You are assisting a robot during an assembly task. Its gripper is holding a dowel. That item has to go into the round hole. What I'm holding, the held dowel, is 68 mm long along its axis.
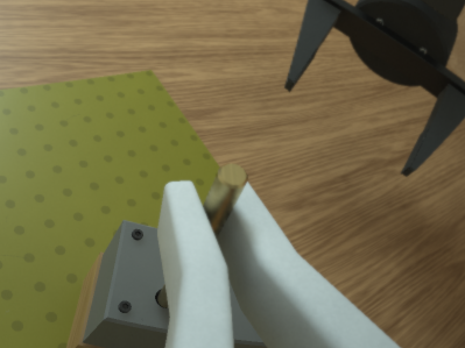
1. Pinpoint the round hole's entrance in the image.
(165, 298)
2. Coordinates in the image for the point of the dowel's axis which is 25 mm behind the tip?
(185, 267)
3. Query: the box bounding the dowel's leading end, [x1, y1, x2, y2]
[159, 292, 175, 307]
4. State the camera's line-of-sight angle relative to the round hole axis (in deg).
29.4
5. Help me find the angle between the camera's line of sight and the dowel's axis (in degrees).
23.6
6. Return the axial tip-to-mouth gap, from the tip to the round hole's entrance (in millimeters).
1.5
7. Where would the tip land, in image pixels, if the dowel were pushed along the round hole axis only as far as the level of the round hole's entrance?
(165, 301)
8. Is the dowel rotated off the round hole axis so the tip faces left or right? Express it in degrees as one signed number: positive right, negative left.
+9.4
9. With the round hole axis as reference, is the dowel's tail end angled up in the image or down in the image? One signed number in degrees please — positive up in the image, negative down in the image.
+0.8
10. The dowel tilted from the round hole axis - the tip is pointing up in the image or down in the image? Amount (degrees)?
0.8° down
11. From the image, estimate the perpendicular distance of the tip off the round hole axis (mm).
1.0
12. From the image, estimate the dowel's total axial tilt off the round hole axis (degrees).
9.4
